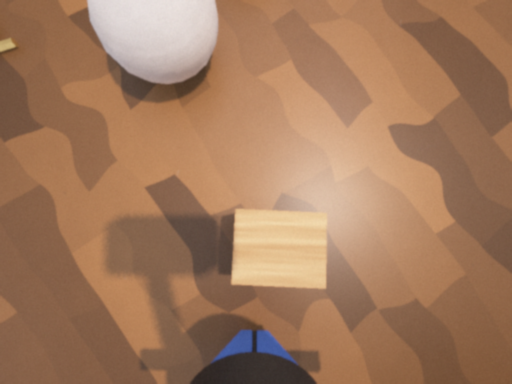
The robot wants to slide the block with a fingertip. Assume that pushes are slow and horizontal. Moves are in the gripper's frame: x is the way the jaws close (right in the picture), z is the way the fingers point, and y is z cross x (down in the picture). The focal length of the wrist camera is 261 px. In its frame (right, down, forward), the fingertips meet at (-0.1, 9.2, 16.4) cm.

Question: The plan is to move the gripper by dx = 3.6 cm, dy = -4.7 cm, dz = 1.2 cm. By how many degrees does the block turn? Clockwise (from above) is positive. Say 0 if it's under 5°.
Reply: -22

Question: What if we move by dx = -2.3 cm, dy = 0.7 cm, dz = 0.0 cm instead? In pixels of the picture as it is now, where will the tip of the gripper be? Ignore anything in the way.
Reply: (218, 348)

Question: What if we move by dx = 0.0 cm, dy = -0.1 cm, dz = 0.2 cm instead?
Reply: (254, 334)

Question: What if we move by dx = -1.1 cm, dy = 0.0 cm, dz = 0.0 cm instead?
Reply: (237, 338)

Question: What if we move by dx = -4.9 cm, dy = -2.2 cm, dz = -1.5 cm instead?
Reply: (167, 319)

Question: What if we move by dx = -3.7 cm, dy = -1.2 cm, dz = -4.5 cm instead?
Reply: (171, 381)

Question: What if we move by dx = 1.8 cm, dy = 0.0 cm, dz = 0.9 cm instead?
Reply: (282, 329)
